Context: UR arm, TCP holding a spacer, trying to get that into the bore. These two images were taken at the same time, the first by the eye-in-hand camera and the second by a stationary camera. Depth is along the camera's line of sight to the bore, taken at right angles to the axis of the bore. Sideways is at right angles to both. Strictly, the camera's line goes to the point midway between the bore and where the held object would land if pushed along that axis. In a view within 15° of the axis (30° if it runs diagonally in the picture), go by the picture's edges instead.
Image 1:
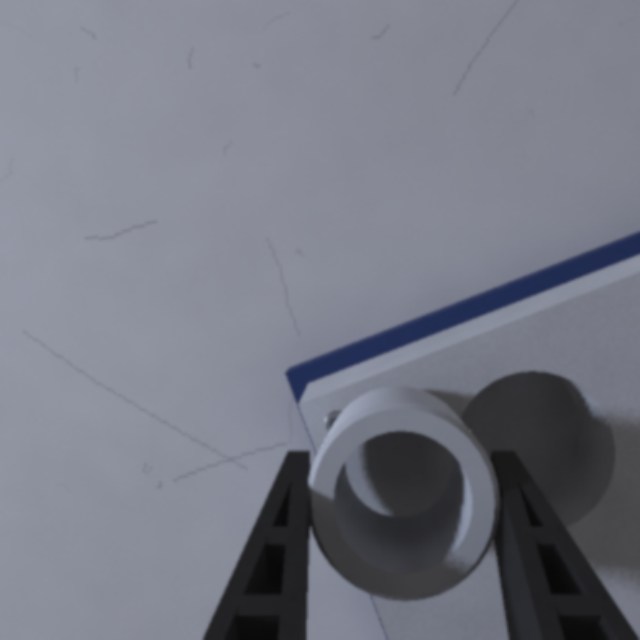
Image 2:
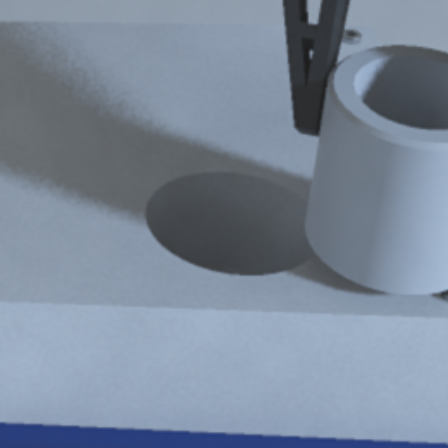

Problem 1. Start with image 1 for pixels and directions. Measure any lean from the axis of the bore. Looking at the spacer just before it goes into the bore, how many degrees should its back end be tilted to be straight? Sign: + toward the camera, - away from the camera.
-4.7°
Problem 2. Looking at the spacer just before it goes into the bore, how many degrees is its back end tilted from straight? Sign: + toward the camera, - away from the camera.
+4.7°
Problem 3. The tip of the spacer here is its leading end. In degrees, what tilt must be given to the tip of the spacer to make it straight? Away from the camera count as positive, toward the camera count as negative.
-4.7°
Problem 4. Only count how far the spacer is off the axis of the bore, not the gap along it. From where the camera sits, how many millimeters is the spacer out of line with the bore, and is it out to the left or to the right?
22.0 mm, to the left
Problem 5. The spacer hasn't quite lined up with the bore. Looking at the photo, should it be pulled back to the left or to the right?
It should be pulled back to the right.
